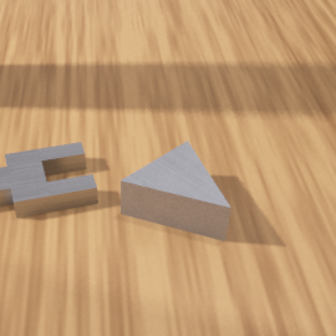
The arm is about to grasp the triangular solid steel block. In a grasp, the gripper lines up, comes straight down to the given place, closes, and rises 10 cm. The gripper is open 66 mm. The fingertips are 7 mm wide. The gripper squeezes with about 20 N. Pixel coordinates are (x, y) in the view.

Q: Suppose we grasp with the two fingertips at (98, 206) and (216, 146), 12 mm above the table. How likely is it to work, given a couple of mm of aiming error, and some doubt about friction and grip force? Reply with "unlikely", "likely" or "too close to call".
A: likely
